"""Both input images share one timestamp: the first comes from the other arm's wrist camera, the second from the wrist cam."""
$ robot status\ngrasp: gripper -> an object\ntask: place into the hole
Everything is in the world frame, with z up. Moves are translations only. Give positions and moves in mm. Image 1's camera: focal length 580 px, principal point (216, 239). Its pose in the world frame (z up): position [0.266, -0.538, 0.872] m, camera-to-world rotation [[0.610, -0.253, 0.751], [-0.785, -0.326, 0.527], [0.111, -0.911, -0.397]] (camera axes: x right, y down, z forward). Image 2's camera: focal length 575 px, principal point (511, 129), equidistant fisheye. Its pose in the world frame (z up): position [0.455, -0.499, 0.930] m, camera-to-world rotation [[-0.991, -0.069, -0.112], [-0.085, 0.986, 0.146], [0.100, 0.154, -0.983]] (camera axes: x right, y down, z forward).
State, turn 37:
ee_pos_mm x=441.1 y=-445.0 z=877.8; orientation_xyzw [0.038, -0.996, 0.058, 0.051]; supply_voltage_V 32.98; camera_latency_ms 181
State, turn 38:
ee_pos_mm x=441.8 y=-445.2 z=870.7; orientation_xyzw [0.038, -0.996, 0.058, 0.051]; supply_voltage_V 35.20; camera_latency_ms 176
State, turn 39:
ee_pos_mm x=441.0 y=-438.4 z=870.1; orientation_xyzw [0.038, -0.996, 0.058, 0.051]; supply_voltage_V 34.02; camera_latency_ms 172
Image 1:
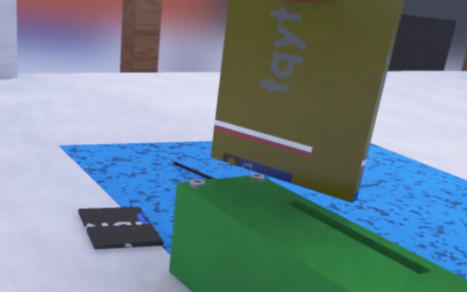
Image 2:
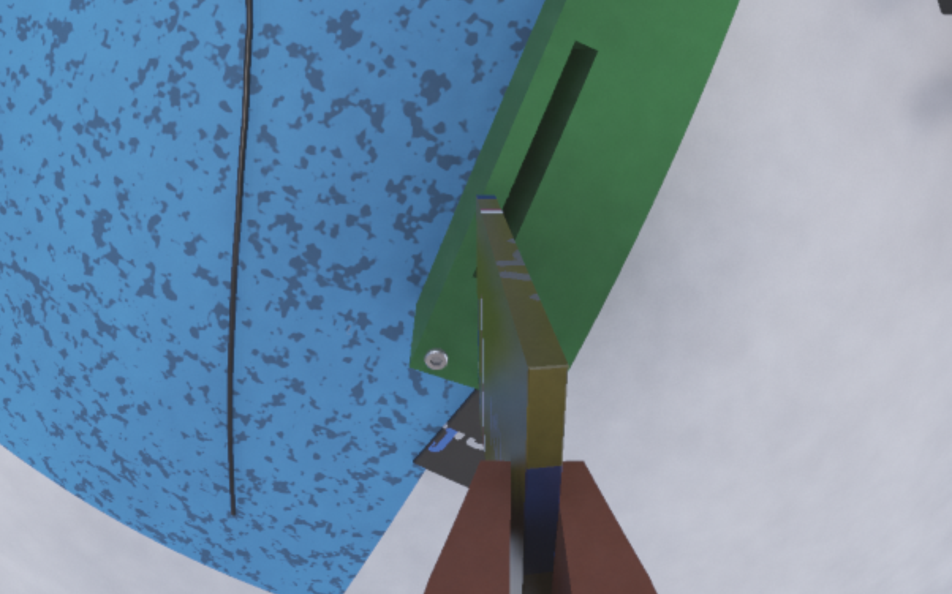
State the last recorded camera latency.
172 ms

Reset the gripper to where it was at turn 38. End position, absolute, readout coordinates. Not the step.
x=441.8 y=-445.2 z=870.7

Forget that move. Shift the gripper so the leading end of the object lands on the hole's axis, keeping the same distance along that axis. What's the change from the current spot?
x=-8.8 y=-34.4 z=0.0
